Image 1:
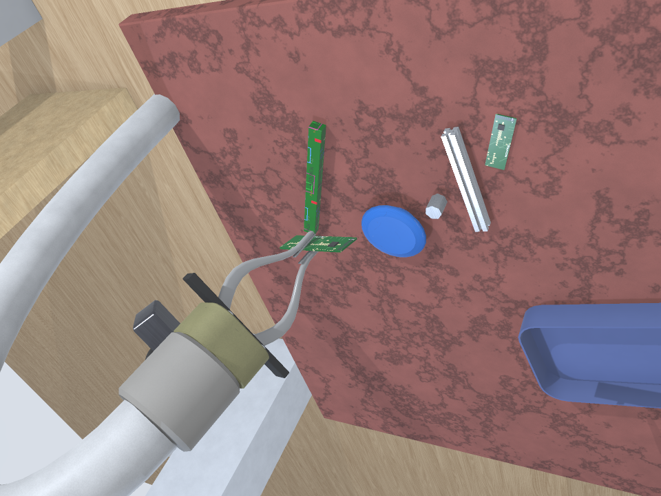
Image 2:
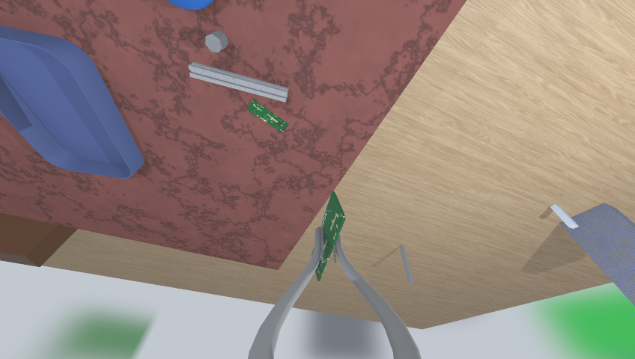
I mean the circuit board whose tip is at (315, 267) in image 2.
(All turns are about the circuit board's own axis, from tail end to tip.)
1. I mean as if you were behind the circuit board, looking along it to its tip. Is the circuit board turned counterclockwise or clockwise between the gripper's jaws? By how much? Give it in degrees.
13.5° counterclockwise
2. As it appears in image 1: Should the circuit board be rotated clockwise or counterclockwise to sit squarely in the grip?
Counterclockwise
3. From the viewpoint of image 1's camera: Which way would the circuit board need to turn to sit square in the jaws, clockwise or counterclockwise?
Counterclockwise
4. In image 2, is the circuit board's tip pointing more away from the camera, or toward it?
Away
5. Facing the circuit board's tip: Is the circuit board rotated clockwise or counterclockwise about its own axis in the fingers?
Clockwise
